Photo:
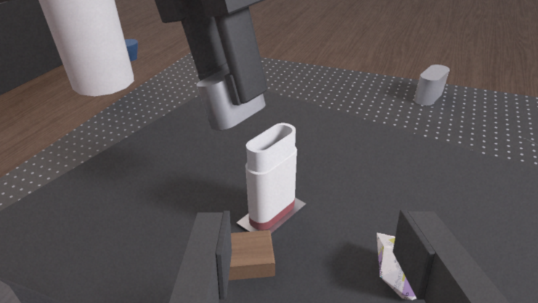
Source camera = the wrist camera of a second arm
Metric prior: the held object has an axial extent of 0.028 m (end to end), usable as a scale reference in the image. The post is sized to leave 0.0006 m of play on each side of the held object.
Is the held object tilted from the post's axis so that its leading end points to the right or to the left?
Right
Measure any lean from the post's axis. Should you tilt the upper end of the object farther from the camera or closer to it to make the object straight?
closer
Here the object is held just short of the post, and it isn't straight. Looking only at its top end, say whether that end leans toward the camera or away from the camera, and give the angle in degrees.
Away from the camera, 9°
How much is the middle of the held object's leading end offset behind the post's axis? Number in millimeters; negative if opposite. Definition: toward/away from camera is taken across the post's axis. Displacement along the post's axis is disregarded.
18
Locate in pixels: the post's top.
(271, 137)
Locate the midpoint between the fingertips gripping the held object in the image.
(236, 95)
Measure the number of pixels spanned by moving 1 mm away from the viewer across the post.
0.9
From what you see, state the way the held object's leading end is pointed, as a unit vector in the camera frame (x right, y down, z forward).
[0.24, 0.81, 0.53]
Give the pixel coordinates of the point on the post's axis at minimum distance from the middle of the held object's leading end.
(271, 129)
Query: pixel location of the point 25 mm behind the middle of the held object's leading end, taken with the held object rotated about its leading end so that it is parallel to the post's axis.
(236, 79)
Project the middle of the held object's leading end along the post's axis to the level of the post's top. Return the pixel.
(239, 123)
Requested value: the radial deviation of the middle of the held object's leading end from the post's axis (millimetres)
27 mm
